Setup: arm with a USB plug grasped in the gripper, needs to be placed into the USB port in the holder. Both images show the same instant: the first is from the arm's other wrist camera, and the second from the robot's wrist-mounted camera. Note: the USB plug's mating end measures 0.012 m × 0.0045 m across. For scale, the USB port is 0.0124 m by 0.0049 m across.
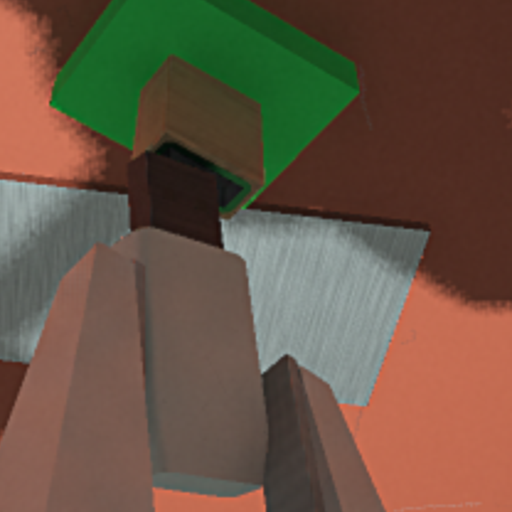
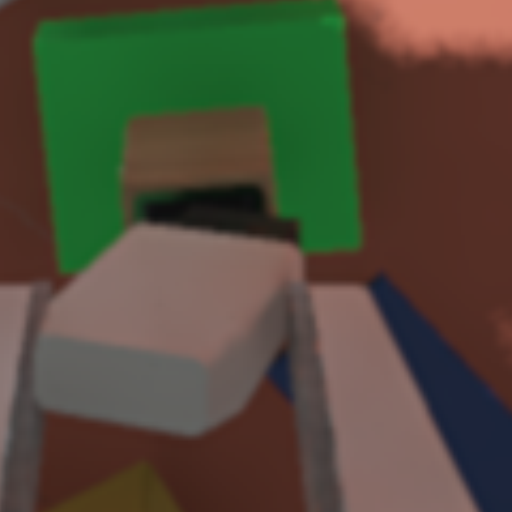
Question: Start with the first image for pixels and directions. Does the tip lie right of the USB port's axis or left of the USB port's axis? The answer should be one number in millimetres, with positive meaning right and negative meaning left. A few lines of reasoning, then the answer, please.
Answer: Tip at (171, 168), USB port at (197, 178)
Gap along the axis ≈ 2.2 mm
Pushed straight in, it lands at (172, 158)
Its miss has a component of 26.4 px left
Scale that way ≈ 7.37 px/mm
Offset = 26.4 / 7.37 = 3.6 mm
=> -3.6
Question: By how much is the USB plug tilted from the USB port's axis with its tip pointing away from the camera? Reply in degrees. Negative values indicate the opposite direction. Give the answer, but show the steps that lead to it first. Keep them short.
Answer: If it were straight, the USB plug would be seen about 41° from end-on
It's seen about 60° from end-on
Its back end leans 60 - 41 = 19° away from the camera, so its tip points toward the camera
=> -19
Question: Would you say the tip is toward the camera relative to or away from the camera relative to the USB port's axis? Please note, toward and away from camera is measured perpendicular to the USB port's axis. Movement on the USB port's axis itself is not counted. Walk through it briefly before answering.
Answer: The first image: tip at (171, 168), USB port at (197, 178)
The second image: tip at (245, 232), USB port at (200, 218)
Let g be the gap along the axis, d the offset away from the first image's camera, and s the offset to the right in the first image
s ≈ -3.6 mm
In the first image it looks -1.1 mm out along the axis: 0.67 g + 0.75 d + 0.02 s = -1.1
In the second image it looks 1.5 mm out along the axis: 0.46 g - 0.72 d + 0.52 s = 1.5
Solving: g = 2.2 mm, d = -3.3 mm
=> toward
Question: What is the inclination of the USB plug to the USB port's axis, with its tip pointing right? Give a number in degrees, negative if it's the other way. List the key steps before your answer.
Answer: Tip at (171, 168)
30 mm back along its center line: (191, 396)
If it were straight, that would be at (157, 353)
The difference has a component of 36.6 px right
At about 9.04 px/mm, that's 36.6 / 9.04 = 4.0 mm
Its back end leans asin(4.0 / 30) = 8° that way, so its tip points left
=> -8
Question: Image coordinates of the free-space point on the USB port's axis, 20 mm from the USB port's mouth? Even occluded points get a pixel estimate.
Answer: (192, 290)
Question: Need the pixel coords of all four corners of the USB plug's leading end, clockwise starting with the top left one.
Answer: (125, 163), (146, 148), (216, 173), (194, 187)
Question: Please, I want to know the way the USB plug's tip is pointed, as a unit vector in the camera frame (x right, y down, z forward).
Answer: [-0.04, -0.79, 0.61]
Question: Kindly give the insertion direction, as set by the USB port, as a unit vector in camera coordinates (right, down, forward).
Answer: [0.10, -0.56, 0.82]
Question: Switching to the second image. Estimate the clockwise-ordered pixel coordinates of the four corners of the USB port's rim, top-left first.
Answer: (141, 201), (255, 192), (259, 234), (145, 244)
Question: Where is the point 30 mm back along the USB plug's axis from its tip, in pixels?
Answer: (157, 338)
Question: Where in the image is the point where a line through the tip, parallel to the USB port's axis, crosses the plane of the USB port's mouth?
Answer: (245, 222)
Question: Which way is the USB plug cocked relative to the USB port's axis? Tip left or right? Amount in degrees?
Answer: right, 16 deg
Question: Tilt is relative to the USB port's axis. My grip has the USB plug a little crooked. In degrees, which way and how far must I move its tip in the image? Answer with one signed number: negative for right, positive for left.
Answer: 16°
